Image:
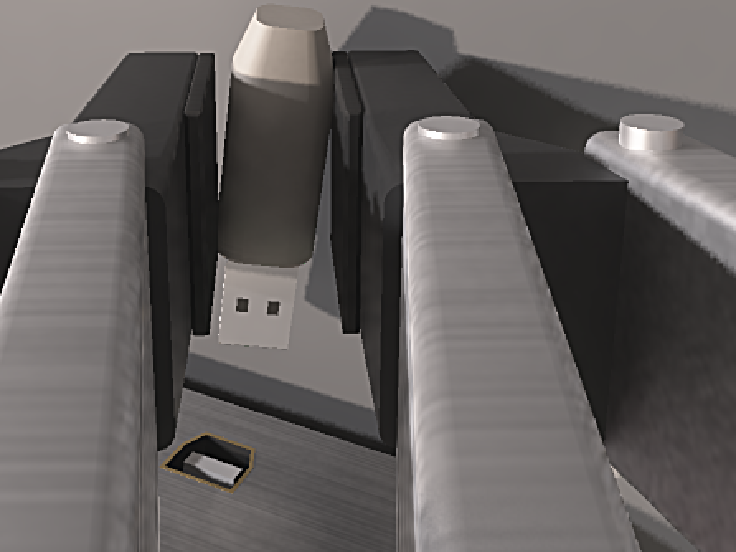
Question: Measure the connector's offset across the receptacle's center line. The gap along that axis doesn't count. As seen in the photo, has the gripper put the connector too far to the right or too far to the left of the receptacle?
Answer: It has put it too far to the right.

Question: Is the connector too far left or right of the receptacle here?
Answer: right

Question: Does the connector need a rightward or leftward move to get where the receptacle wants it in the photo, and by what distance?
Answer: Leftward, 4 mm

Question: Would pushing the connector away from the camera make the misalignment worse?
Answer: Yes

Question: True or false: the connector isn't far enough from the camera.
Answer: False

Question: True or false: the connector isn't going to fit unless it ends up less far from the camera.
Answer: True

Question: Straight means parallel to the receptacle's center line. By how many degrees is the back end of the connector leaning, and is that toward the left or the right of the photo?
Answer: 2°, toward the right.

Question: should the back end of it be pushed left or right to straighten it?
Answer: left

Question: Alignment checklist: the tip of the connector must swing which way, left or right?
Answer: right

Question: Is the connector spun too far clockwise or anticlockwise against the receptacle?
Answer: anticlockwise

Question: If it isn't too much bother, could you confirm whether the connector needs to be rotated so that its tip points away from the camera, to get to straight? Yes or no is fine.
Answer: No

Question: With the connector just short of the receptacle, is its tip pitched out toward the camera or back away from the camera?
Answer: Back away from the camera

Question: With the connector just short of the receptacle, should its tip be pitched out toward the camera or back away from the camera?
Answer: Out toward the camera
